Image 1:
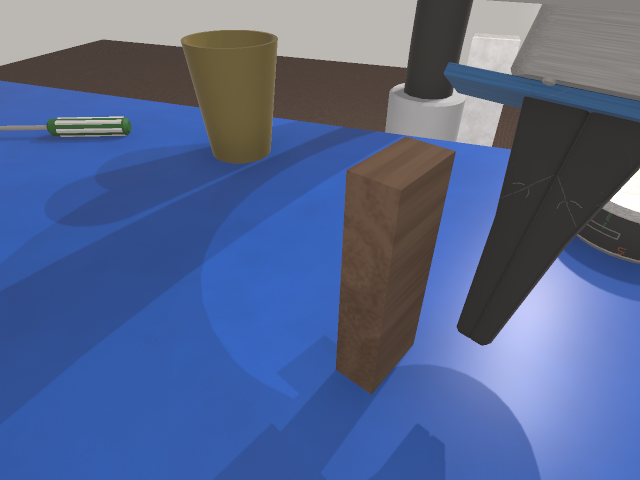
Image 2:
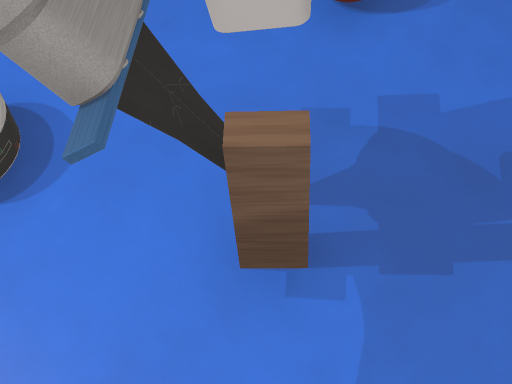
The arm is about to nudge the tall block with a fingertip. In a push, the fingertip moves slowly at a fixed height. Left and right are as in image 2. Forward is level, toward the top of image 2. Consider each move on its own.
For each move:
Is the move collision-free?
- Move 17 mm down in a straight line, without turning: Yes
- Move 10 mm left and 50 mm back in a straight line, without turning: No
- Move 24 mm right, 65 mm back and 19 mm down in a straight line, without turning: No
